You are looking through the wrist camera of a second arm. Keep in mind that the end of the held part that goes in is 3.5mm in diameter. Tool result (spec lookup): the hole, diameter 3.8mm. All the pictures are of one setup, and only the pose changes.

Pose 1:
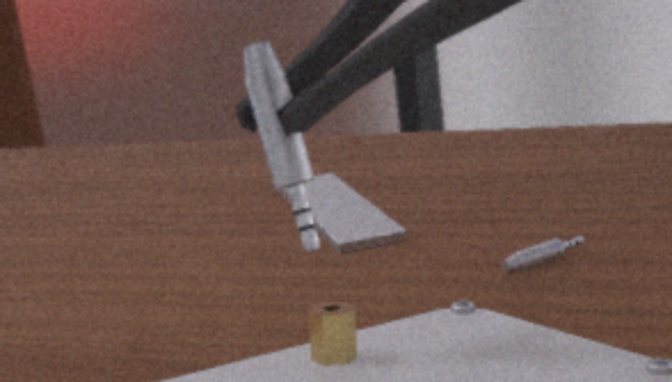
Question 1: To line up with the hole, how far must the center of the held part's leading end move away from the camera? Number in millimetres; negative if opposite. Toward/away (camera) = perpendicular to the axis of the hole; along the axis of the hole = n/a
-2.1

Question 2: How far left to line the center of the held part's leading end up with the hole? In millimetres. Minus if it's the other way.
-3.4

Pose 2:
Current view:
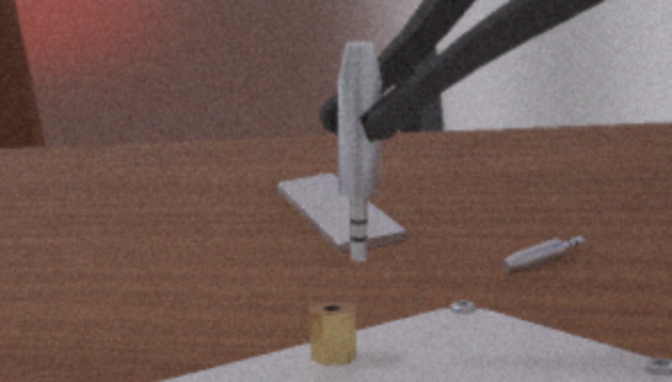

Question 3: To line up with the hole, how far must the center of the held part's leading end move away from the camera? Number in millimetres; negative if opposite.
+0.8

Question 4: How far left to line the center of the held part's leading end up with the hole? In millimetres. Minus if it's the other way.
+5.8

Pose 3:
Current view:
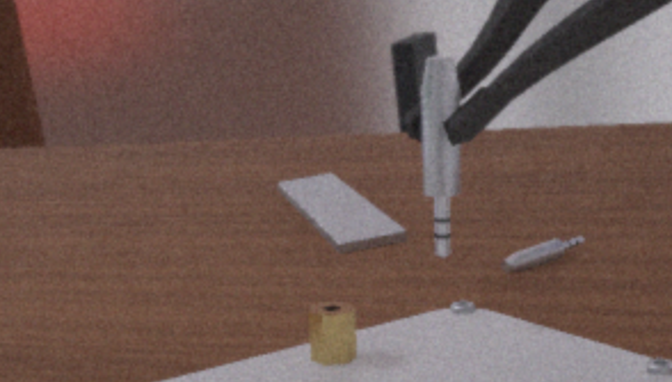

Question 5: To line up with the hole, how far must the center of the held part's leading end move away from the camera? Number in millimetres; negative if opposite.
-20.1

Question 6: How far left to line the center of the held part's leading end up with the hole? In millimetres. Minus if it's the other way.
+24.1

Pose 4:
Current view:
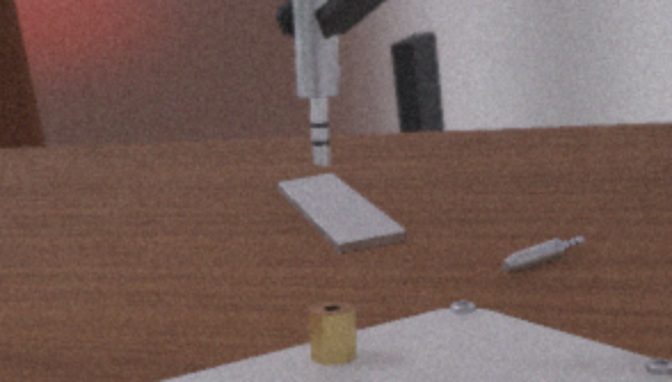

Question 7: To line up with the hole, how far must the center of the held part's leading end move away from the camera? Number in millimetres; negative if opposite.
-0.5

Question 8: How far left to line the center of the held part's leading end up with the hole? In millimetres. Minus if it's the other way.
-0.8

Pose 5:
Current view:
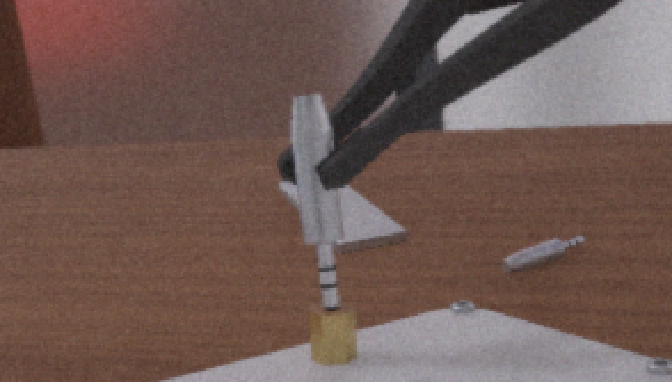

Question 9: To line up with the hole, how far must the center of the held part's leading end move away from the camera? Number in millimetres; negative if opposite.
-0.1

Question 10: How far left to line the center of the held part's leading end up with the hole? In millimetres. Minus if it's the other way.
0.0
